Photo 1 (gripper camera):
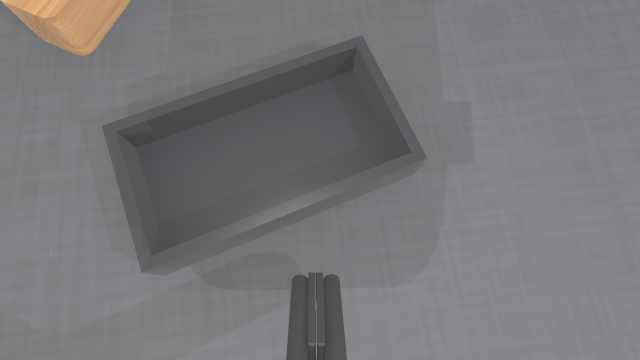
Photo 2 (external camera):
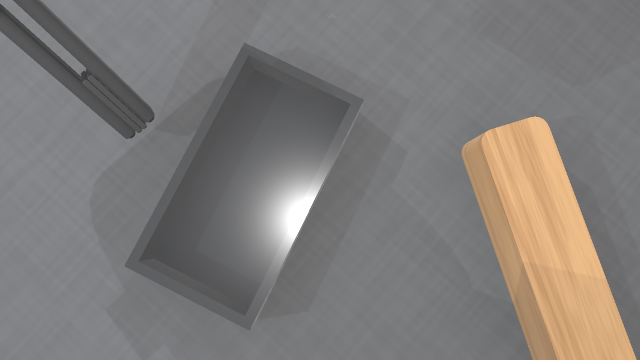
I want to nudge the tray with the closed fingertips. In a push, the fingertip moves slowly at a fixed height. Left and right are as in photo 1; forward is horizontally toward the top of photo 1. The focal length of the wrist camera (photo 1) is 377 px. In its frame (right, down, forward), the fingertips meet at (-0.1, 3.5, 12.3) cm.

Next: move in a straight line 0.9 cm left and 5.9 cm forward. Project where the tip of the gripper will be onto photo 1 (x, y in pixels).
(292, 121)

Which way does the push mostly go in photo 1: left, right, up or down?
up

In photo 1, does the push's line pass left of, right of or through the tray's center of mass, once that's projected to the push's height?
Right of it

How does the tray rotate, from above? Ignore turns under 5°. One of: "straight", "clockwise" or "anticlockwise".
anticlockwise

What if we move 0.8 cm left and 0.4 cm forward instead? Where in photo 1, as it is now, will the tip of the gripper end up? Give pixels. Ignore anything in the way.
(290, 275)
